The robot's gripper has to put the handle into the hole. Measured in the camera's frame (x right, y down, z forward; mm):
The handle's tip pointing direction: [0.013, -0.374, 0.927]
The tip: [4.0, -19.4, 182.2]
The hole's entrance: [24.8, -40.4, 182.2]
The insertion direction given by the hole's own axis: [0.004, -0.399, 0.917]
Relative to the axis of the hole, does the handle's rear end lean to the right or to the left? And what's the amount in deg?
0°

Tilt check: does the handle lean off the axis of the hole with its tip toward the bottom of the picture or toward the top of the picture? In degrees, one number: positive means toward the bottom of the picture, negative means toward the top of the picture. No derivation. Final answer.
2

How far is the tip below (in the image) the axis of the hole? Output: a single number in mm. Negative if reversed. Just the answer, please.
19.3

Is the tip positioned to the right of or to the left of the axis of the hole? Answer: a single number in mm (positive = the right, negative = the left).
-20.8
